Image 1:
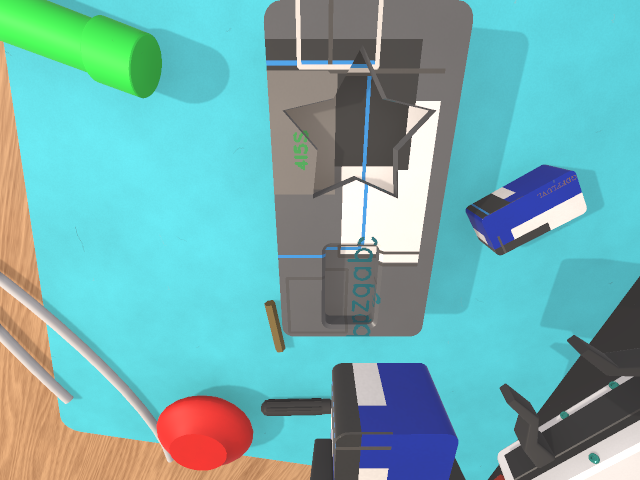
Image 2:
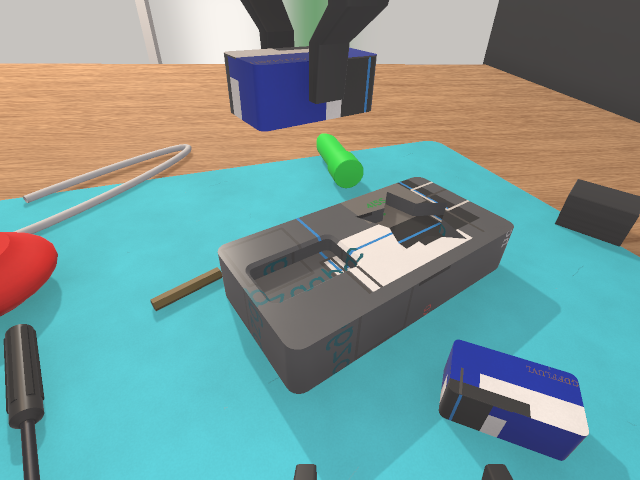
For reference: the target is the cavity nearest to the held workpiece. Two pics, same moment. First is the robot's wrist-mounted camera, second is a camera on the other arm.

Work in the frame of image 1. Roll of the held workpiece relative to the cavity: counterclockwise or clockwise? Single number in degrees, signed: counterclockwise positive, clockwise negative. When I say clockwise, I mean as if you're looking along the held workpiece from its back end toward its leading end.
0.0

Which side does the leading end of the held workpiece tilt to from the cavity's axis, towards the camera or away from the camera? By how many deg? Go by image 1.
Away, 0.4°

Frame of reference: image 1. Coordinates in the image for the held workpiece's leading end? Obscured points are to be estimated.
(374, 424)

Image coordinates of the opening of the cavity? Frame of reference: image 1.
(351, 288)

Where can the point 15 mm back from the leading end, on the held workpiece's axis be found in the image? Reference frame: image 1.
(383, 474)

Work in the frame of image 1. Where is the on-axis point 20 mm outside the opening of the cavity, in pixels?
(354, 309)

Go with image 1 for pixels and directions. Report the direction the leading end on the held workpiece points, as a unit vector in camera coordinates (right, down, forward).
[0.00, -0.39, 0.92]

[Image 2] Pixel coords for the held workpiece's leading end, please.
(303, 110)

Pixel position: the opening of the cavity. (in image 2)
(304, 264)

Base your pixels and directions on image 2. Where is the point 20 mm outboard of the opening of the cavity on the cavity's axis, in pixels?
(304, 235)

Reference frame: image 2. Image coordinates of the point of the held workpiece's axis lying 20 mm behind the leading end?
(302, 57)

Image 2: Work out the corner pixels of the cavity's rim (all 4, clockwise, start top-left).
(246, 267), (328, 234), (360, 261), (274, 302)

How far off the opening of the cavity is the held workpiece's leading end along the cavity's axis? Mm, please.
82.9 mm

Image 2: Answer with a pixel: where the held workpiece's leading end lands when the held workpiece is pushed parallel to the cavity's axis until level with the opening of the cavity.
(305, 264)

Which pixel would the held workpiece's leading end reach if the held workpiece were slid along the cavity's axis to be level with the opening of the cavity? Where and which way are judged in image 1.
(350, 288)
